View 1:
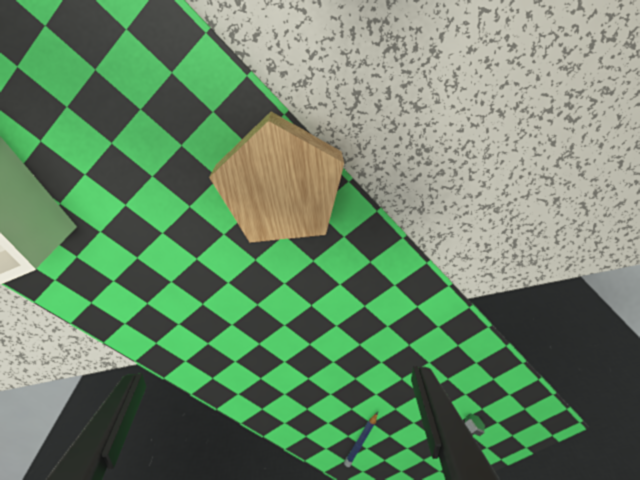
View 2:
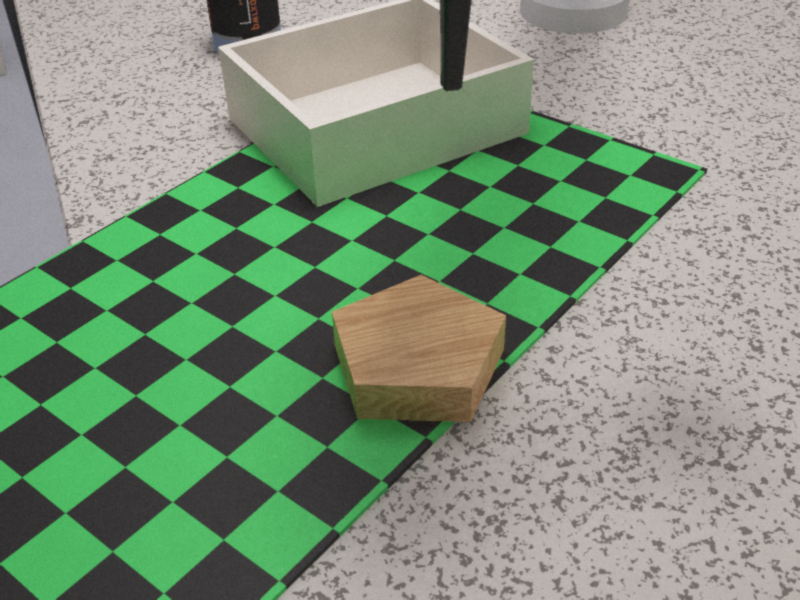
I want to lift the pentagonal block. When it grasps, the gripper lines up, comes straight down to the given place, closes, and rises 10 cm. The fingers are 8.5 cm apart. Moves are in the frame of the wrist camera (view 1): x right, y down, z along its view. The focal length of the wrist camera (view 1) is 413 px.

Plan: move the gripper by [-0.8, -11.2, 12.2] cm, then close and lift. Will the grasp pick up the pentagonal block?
No.

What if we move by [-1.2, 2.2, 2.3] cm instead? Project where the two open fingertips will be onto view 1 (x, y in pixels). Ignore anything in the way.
[137, 416] and [365, 410]

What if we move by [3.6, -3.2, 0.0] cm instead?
[258, 278] and [522, 273]
